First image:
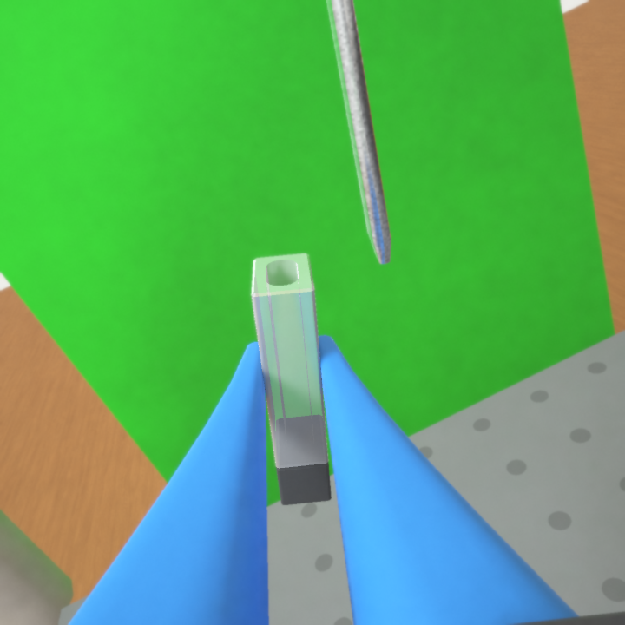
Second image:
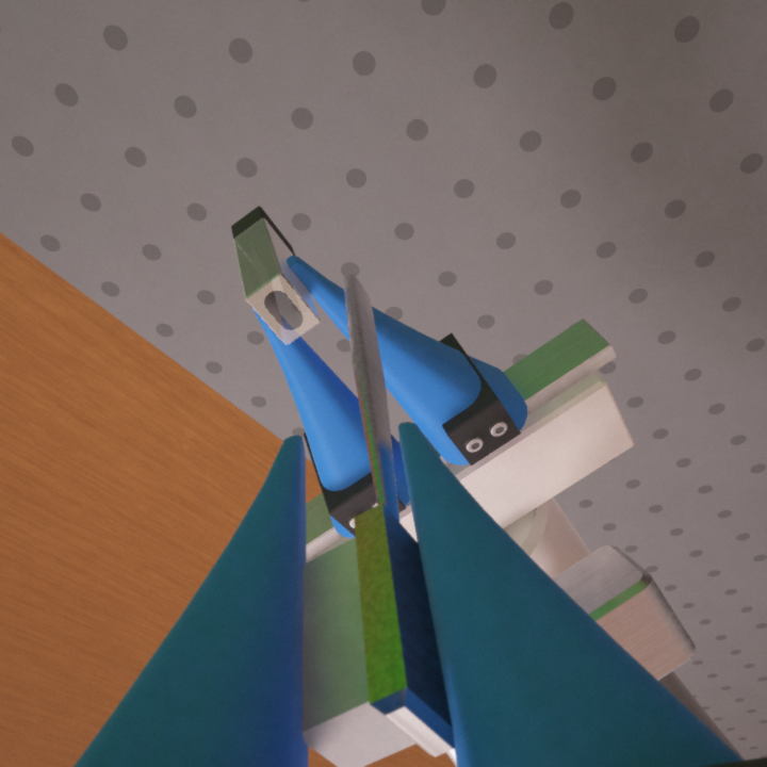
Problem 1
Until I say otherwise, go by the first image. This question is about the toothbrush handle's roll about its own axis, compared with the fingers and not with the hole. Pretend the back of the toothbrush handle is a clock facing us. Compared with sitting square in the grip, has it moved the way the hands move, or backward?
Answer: It has moved backward, 28°.
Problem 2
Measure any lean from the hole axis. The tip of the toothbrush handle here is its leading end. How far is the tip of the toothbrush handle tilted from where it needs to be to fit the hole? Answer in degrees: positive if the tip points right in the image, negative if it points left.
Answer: +8°
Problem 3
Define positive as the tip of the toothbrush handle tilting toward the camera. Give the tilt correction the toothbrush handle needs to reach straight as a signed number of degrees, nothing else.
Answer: -4
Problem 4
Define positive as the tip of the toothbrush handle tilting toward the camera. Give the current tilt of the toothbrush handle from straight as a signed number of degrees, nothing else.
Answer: 4
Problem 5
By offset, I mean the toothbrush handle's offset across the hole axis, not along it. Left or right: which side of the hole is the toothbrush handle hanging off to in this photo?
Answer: right
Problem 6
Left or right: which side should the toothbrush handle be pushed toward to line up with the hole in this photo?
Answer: left
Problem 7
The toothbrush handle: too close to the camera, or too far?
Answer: Too close
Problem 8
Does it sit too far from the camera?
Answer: No.
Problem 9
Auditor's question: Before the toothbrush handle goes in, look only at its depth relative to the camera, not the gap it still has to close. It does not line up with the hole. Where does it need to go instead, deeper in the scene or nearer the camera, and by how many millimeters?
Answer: Deeper in the scene, 2.3 mm
